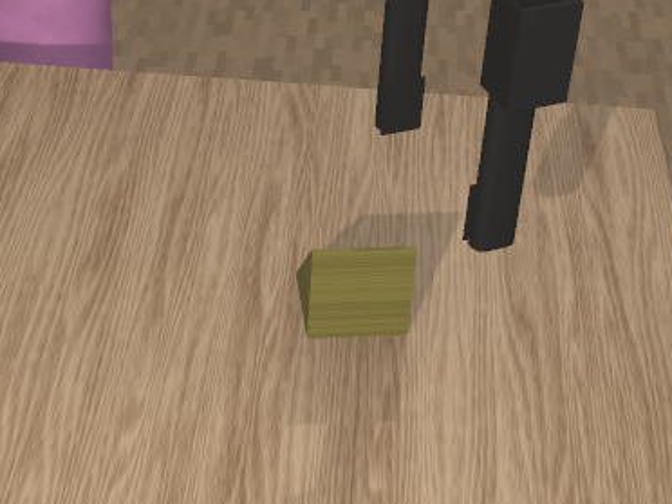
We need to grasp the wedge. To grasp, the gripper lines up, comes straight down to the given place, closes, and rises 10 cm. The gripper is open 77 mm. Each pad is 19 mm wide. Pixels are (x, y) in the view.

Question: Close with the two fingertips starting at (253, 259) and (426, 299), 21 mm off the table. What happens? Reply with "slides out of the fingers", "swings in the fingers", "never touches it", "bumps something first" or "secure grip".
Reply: secure grip
